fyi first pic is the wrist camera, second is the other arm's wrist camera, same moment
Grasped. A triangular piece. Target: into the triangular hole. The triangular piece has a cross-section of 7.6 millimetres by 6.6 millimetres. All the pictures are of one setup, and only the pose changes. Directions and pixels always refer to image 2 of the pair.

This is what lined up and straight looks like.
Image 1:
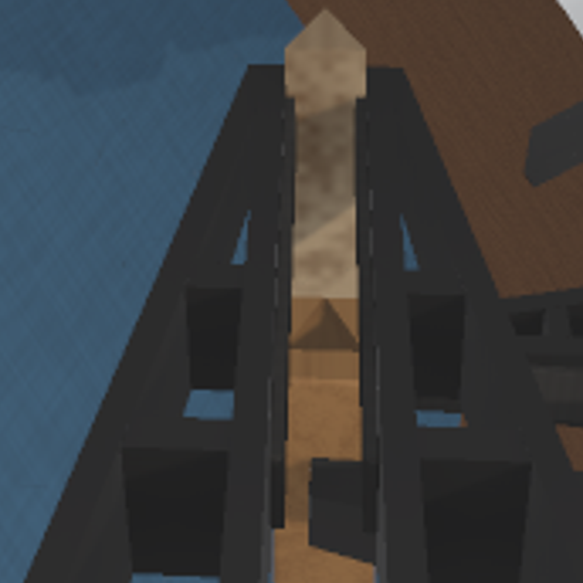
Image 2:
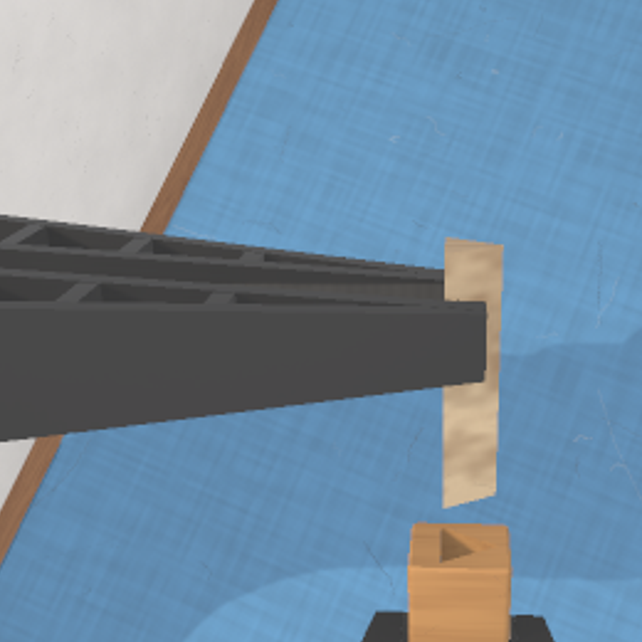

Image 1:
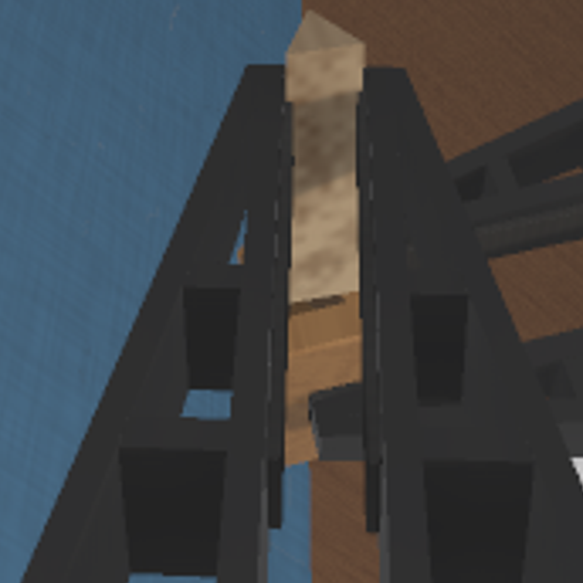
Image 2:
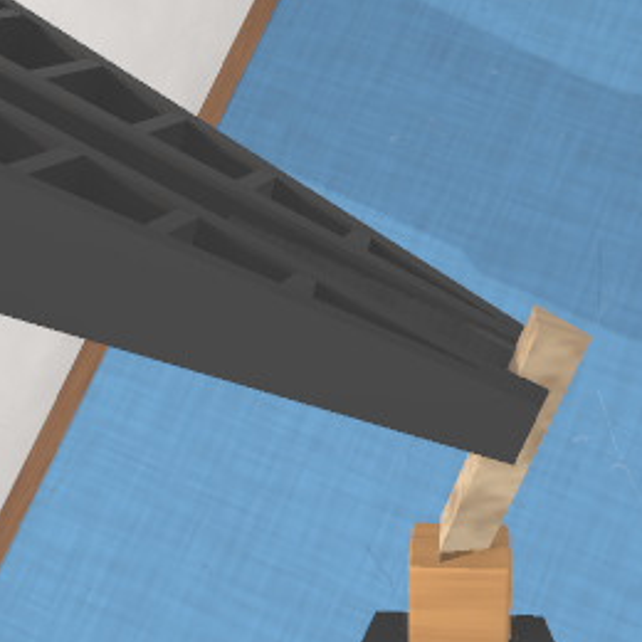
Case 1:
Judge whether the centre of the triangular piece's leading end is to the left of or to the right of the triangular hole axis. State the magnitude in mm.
left, 0.5 mm

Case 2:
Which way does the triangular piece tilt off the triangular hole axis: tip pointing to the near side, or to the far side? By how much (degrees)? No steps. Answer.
far side, 8°

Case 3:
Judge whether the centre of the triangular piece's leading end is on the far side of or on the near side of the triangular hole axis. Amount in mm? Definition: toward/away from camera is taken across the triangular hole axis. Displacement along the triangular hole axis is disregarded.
near side, 1.9 mm

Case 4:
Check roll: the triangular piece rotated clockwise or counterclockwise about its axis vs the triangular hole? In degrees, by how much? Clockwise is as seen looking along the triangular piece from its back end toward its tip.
0°
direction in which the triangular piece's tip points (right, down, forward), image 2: [-0.30, 0.80, 0.52]
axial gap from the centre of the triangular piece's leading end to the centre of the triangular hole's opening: 2.2 mm

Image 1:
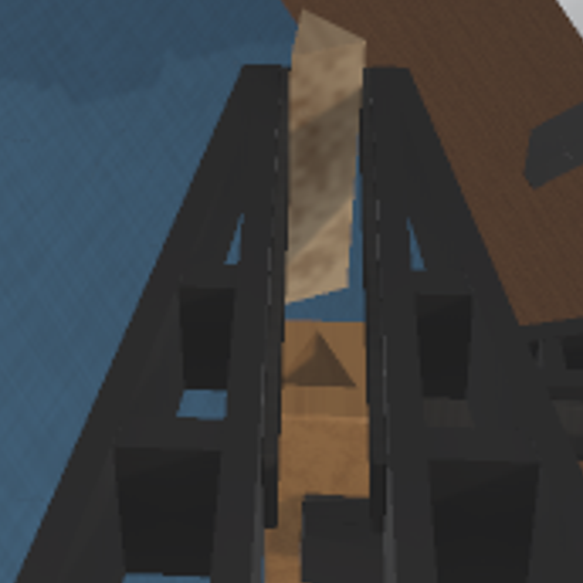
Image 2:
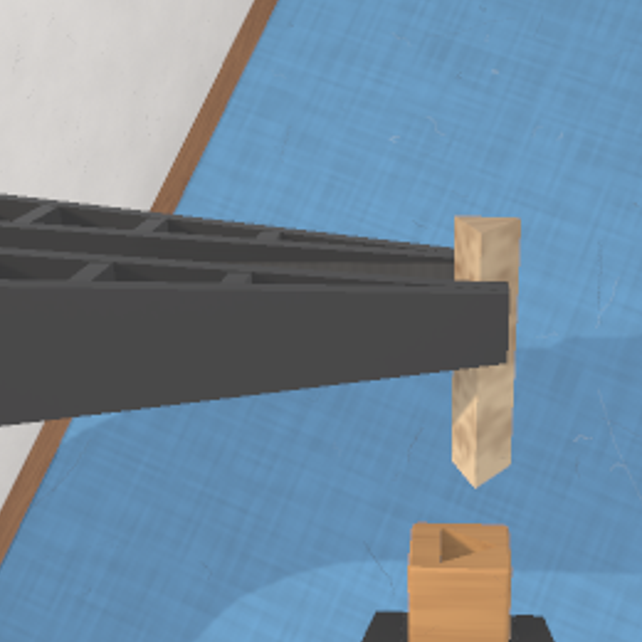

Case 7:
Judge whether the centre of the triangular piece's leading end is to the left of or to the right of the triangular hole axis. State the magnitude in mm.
right, 2.2 mm

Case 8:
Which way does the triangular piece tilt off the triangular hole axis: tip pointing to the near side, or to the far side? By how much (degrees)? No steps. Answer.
far side, 3°

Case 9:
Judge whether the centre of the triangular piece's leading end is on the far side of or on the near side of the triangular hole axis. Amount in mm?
far side, 1.2 mm

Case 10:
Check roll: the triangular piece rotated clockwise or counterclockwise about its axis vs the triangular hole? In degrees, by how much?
counterclockwise, 23°
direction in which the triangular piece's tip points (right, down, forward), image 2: [0.02, 0.89, 0.45]
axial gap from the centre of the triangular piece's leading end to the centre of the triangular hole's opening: 10.3 mm

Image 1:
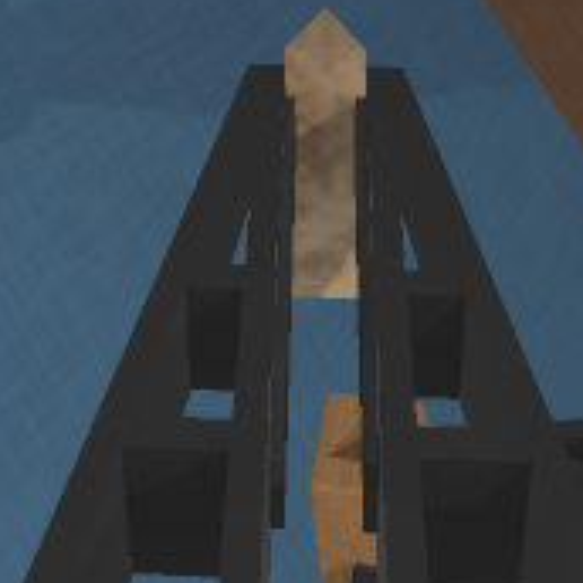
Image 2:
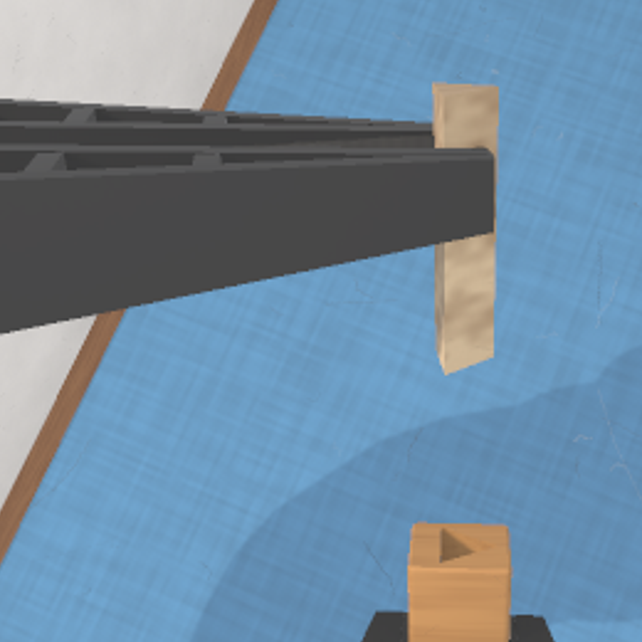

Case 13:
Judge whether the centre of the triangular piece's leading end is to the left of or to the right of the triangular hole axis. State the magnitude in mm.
left, 0.6 mm

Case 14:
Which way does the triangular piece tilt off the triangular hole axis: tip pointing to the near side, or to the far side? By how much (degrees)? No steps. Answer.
far side, 5°

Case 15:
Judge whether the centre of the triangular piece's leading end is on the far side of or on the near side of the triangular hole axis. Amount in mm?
far side, 2.8 mm

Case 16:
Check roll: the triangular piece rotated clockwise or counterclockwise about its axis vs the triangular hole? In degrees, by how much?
counterclockwise, 10°
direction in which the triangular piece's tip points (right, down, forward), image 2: [0.03, 0.87, 0.49]
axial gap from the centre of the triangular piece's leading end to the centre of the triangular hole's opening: 24.8 mm

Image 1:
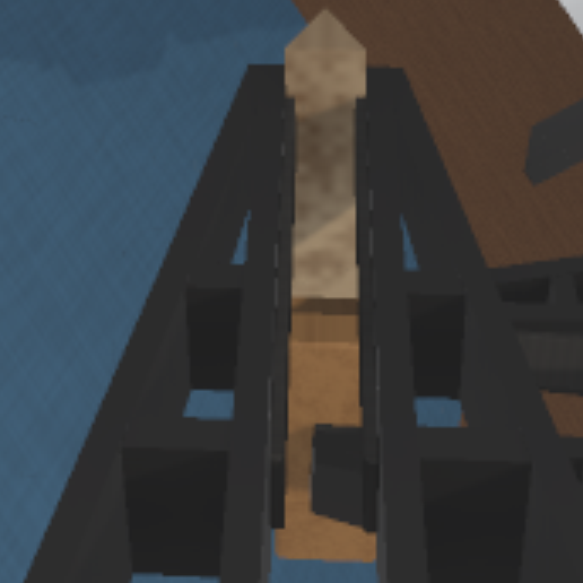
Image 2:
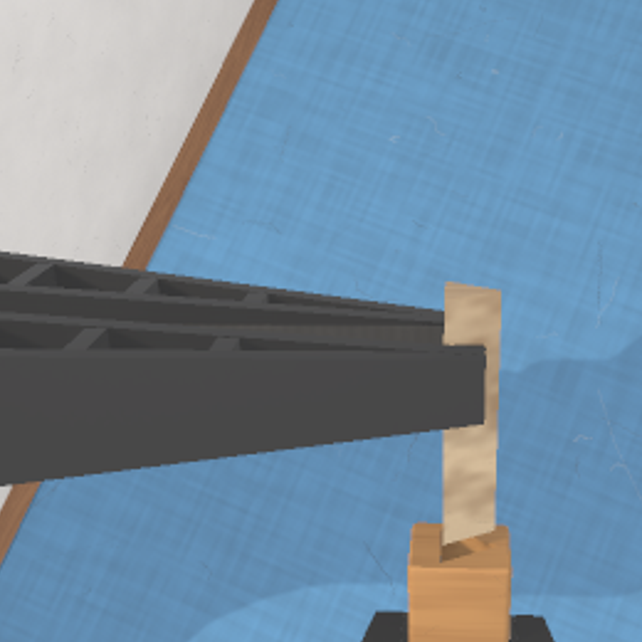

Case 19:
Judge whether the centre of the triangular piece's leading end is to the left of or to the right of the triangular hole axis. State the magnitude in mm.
0.0 mm

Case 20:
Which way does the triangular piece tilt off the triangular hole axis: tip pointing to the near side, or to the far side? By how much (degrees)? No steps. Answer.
0°

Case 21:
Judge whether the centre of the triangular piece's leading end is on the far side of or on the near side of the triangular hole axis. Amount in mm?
far side, 0.3 mm

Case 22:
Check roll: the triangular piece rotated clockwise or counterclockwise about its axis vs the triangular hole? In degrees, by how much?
0°
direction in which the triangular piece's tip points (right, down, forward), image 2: [0.02, 0.91, 0.41]
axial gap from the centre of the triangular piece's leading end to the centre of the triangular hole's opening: 2.1 mm

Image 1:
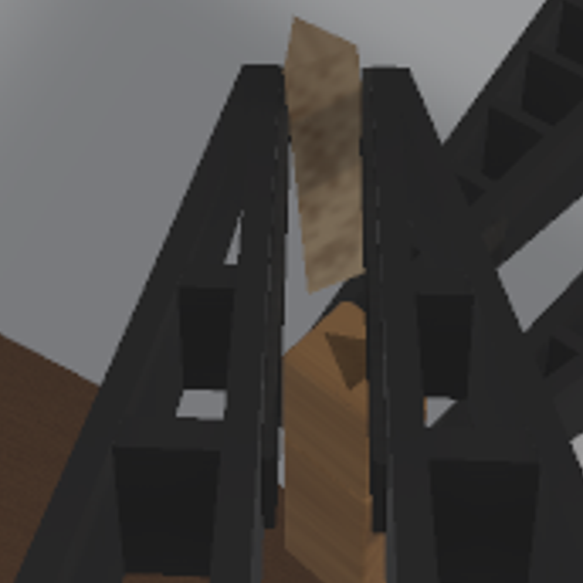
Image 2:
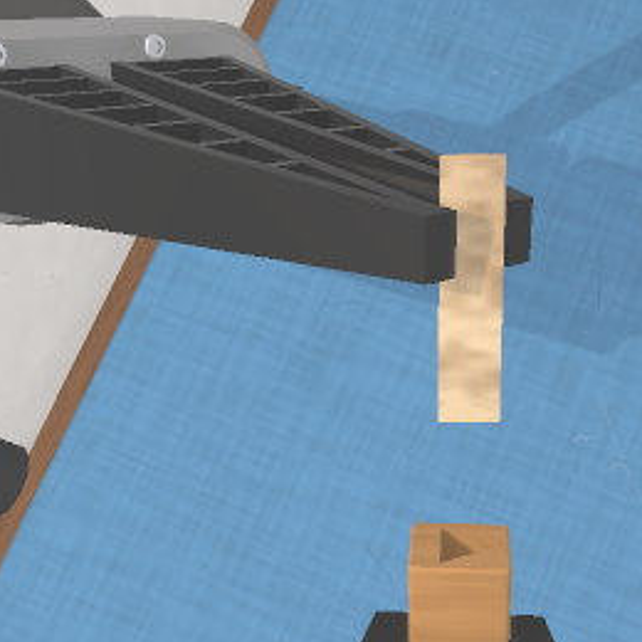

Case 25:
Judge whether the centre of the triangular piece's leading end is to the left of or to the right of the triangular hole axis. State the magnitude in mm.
right, 0.7 mm

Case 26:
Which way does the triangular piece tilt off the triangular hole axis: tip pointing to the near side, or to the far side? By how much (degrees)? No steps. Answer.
near side, 7°

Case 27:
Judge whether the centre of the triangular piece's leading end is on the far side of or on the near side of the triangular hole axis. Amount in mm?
far side, 3.9 mm

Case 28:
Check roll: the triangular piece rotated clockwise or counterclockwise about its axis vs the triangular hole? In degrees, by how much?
clockwise, 26°
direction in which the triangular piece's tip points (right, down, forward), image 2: [0.01, 0.95, 0.30]
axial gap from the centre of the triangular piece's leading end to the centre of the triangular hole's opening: 16.7 mm
